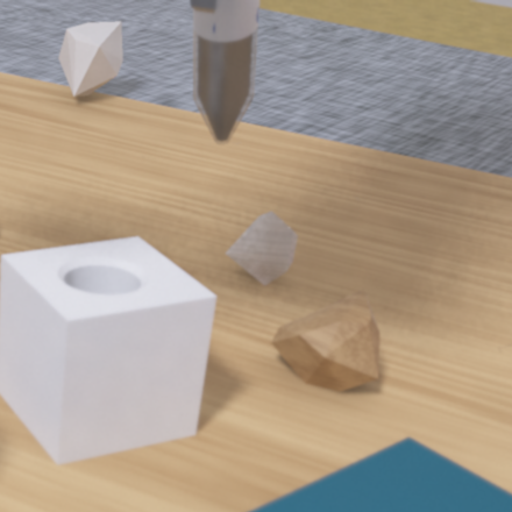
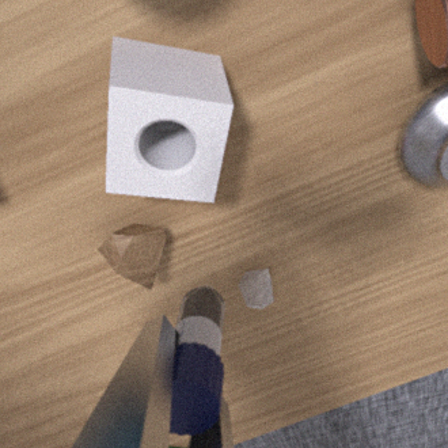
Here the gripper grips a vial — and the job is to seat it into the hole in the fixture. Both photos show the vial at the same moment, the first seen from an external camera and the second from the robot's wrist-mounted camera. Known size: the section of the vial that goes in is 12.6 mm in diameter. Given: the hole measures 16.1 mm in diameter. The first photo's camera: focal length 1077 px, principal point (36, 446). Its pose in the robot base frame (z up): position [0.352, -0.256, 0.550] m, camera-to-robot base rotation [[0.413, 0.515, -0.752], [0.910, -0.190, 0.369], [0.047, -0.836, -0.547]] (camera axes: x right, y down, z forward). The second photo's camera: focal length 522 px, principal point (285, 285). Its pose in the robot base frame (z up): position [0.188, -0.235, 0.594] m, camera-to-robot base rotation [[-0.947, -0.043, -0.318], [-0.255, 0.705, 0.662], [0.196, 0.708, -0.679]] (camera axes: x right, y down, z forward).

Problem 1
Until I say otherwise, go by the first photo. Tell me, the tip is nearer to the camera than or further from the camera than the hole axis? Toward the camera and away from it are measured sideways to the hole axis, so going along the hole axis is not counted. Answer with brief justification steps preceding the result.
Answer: The first photo: tip at (222, 140), hole at (102, 275)
The second photo: tip at (206, 288), hole at (167, 148)
Let g be the gap along the axis, d the offset away from the first photo's camera, and s the offset to the right in the first photo
s ≈ 21.5 mm
In the first photo it looks 30.7 mm out along the axis: 0.91 g + 0.4 d - 0.02 s = 30.7
In the second photo it looks 8.3 mm across the axis (right is positive): 0.74 d - 0.68 s = 8.3
Solving: g = 20.6 mm, d = 31.0 mm
Answer: further
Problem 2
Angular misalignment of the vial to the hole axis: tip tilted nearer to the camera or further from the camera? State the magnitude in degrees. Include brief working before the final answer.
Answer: If it were straight, the vial would be seen about 73° from end-on
It's seen about 54° from end-on
Its back end leans 73 - 54 = 19° nearer to the camera, so its tip points further from the camera
Answer: further, 19 deg
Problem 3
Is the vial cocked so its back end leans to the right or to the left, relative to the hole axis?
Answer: left
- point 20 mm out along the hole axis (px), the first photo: (111, 180)
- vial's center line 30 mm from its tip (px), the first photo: (225, 11)
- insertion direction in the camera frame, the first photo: [-0.05, 0.84, 0.55]
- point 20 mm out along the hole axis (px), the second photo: (171, 190)
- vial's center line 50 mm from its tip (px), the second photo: (187, 392)
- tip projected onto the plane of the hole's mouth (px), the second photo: (201, 245)
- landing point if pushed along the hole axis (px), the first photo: (209, 229)
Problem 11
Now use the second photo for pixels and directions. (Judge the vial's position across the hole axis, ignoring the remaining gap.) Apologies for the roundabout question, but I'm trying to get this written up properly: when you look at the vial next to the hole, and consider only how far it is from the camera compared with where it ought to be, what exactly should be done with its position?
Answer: Move it closer to the camera
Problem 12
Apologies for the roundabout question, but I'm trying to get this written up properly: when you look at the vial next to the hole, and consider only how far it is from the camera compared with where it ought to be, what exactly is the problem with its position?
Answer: It's too far from the camera
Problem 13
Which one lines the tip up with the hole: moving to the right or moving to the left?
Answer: left
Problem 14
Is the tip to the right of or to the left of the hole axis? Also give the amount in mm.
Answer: right, 6.8 mm
